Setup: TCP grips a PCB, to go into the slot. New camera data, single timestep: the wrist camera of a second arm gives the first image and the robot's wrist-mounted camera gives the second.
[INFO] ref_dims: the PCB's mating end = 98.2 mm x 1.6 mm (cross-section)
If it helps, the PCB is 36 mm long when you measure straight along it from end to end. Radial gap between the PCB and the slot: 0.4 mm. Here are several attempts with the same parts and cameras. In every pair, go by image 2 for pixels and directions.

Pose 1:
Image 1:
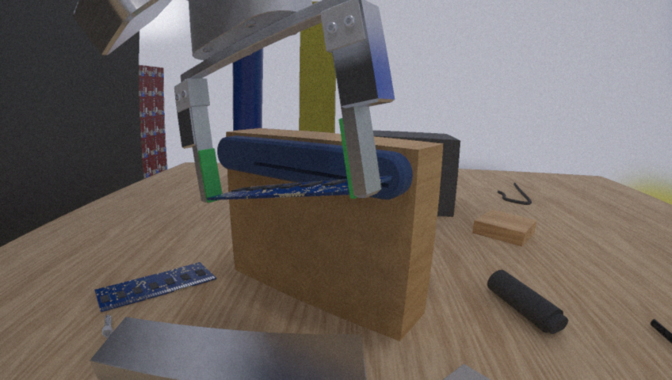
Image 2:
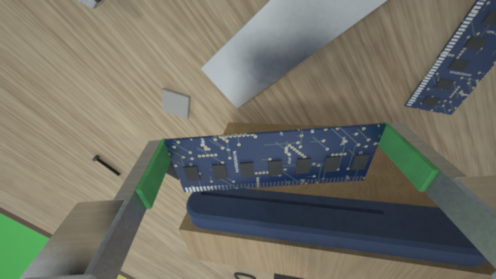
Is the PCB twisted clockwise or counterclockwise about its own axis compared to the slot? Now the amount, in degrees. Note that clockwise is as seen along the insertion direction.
12 degrees counterclockwise

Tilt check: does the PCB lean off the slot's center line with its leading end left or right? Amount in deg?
0 degrees

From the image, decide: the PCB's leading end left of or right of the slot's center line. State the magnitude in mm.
6.9 mm left

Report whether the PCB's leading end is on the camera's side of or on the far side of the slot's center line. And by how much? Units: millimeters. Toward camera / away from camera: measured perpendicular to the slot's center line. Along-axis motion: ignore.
3.7 mm to the far side

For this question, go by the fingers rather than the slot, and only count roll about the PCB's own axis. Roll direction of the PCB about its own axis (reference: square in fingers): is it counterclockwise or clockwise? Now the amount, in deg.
0 degrees

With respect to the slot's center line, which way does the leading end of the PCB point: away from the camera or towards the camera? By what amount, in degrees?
0 degrees
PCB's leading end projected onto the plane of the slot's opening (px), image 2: [272, 195]
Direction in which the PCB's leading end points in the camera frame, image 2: [0.07, 0.80, 0.60]
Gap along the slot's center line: 8.4 mm

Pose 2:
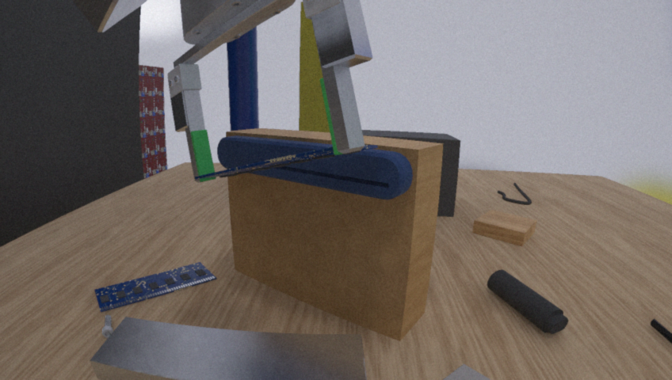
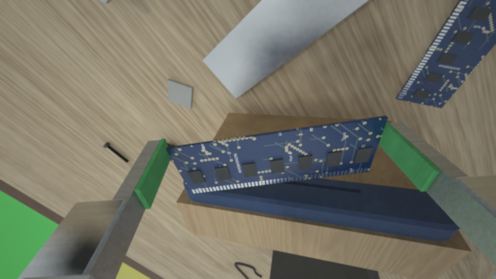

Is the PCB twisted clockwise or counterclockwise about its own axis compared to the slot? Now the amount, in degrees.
14 degrees counterclockwise

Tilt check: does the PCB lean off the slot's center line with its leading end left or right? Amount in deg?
4 degrees right

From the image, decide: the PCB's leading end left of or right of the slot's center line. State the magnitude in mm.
2.9 mm right

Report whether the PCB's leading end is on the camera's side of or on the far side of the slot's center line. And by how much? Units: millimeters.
7.5 mm to the camera's side

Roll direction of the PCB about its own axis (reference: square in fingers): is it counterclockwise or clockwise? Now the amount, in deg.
0 degrees

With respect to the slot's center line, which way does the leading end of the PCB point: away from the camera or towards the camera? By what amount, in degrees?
4 degrees away
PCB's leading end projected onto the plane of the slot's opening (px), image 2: [276, 190]
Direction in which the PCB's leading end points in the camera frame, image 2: [0.16, 0.75, 0.65]
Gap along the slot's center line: 6.9 mm
